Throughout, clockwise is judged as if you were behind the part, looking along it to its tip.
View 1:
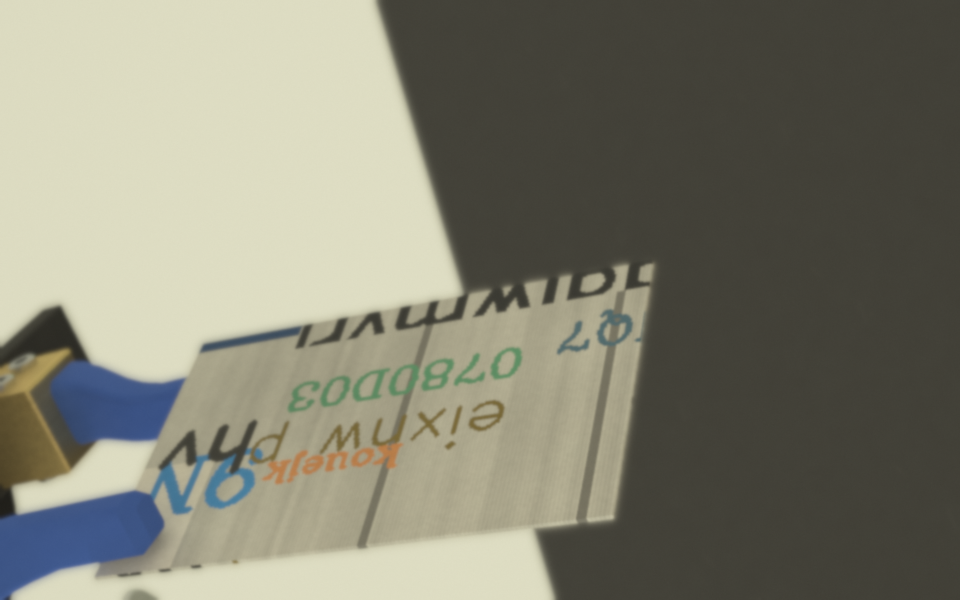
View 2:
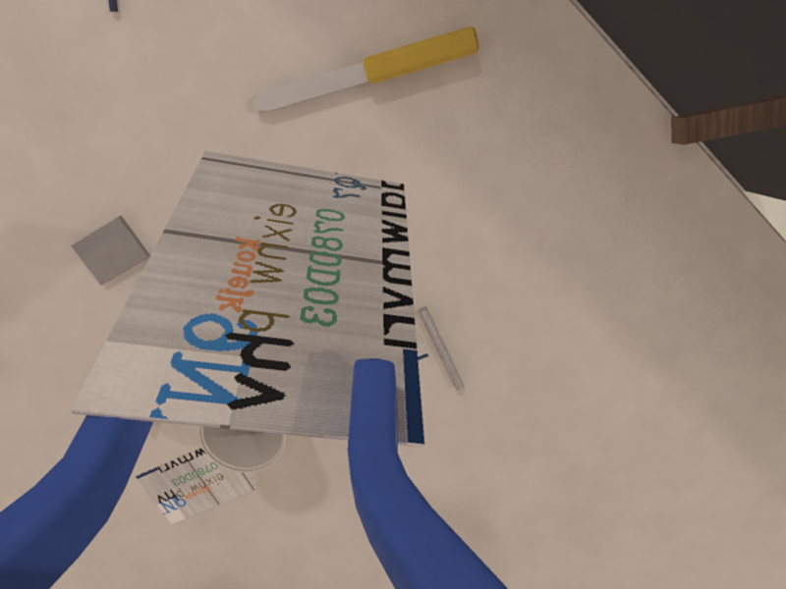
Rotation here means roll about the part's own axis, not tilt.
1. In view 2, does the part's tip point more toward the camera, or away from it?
Away
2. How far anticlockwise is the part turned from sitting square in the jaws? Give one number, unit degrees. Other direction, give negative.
-14.9
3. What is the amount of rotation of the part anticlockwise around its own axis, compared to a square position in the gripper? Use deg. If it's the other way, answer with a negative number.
-14.9
